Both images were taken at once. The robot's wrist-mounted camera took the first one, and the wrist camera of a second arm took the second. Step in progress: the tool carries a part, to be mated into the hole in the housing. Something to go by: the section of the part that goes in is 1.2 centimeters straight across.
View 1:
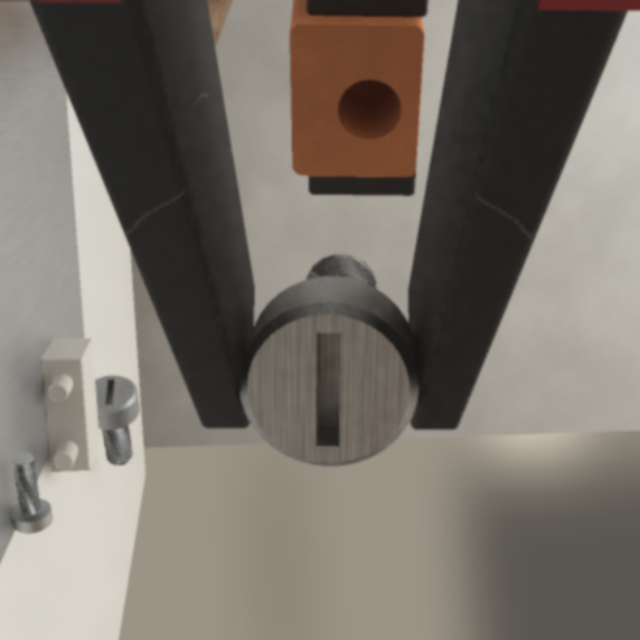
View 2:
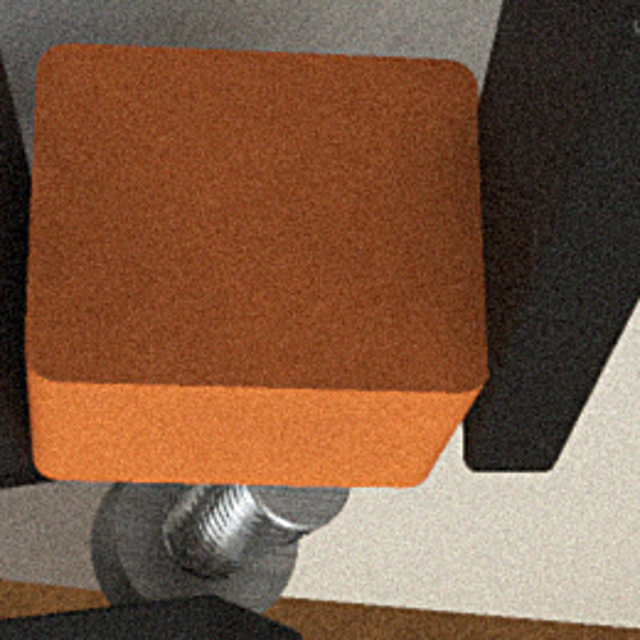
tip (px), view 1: (340, 287)
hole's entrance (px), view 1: (369, 110)
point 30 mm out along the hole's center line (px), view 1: (373, 183)
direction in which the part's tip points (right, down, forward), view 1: [0.03, -0.39, 0.92]
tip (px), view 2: (301, 473)
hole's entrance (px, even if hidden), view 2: (249, 365)
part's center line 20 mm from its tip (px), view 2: (236, 514)
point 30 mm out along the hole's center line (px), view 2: (222, 473)
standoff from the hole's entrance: 48 mm
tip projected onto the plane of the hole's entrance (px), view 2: (366, 304)
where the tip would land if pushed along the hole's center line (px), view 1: (340, 154)
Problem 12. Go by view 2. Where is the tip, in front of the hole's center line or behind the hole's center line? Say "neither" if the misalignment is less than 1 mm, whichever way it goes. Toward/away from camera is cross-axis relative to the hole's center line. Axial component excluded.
behind
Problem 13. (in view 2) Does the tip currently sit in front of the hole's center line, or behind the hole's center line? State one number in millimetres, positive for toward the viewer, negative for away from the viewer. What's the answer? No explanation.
-8
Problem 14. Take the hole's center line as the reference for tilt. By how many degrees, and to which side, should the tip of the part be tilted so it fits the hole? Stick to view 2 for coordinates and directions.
15° to the left
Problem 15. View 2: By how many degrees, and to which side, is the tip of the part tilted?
15° to the right
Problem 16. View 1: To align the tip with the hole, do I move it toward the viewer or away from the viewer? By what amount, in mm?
toward, 9 mm
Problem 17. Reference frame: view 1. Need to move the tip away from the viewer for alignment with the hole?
no
